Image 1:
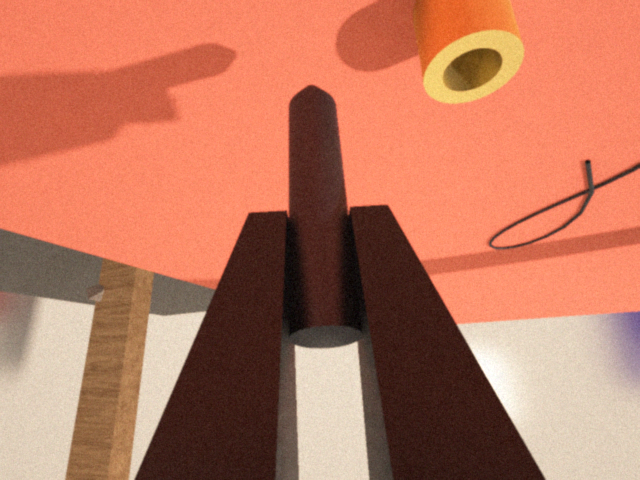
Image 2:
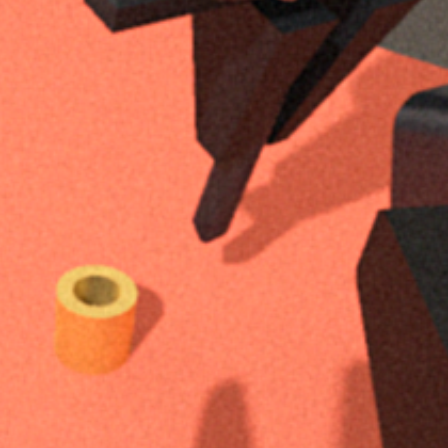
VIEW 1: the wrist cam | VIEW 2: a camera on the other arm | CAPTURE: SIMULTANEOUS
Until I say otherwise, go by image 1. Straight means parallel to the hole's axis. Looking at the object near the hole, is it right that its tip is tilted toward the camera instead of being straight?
No
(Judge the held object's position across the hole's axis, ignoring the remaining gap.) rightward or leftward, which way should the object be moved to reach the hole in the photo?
rightward
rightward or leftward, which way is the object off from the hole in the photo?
leftward
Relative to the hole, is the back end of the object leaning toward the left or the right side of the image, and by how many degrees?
Toward the right side, 4 degrees
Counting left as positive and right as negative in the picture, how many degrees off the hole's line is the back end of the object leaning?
-4°
